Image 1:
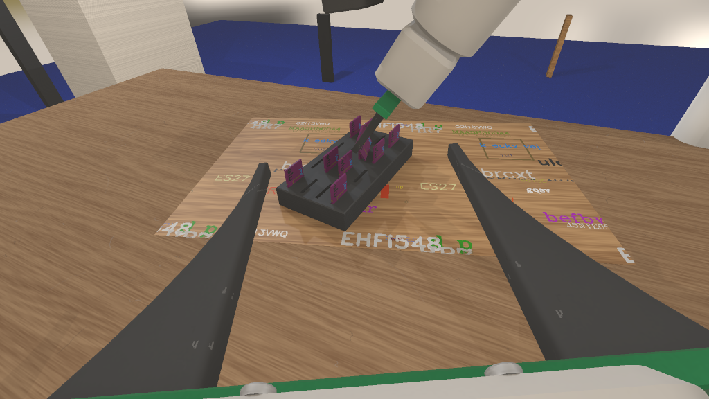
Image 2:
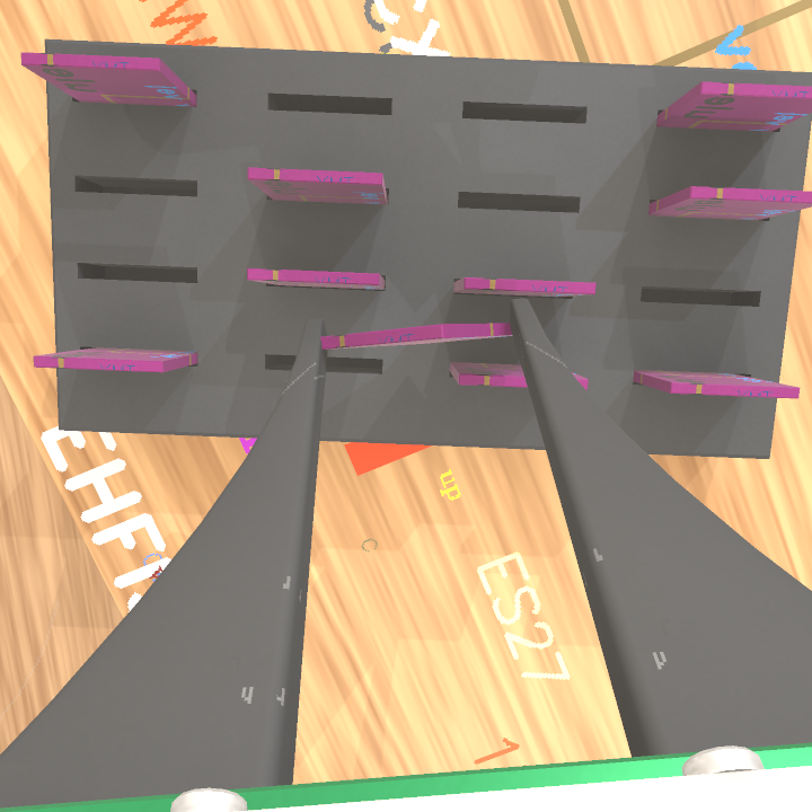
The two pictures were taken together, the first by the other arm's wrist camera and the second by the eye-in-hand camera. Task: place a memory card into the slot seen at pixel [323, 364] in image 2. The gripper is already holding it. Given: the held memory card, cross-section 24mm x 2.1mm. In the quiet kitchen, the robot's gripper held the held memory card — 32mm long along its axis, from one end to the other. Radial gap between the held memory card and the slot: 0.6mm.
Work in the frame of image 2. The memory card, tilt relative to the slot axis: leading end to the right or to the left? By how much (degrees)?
right, 34°

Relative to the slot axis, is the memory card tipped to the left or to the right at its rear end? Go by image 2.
left

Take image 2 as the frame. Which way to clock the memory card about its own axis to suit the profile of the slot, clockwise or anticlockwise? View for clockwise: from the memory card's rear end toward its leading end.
clockwise

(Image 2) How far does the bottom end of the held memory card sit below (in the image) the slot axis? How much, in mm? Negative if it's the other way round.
-6.9

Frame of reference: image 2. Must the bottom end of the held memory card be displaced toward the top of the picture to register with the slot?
no
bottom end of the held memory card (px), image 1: (367, 150)
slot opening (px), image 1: (360, 175)
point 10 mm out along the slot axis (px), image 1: (360, 167)
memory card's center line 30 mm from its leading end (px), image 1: (360, 136)
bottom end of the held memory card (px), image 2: (473, 333)
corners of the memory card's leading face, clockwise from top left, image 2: (421, 333), (530, 322), (531, 334), (421, 343)
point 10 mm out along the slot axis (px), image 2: (317, 368)
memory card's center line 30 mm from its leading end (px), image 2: (383, 337)
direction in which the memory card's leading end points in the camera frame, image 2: [0.55, -0.11, 0.83]
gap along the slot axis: 11.8 mm
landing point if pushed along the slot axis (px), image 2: (467, 331)
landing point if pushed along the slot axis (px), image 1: (367, 160)

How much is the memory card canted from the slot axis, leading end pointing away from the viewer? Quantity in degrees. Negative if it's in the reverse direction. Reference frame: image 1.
+30

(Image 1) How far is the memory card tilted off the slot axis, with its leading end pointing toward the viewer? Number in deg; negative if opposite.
-30
